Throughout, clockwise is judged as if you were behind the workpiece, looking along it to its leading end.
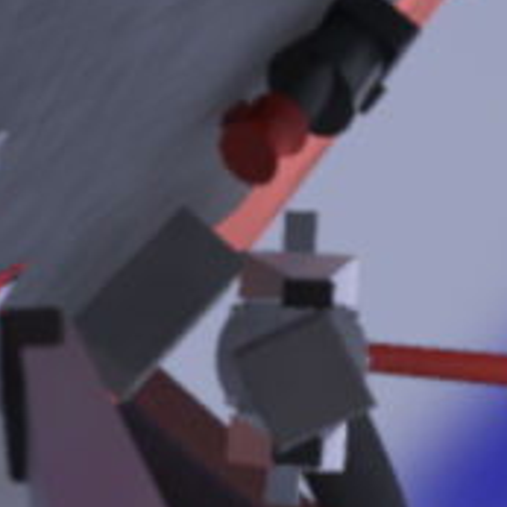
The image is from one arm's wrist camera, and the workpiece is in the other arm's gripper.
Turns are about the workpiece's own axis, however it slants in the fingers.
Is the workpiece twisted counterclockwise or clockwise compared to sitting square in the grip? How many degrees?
Clockwise, 29.8°
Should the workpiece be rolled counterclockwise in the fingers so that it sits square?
Yes
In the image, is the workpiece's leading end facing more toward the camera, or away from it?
Toward
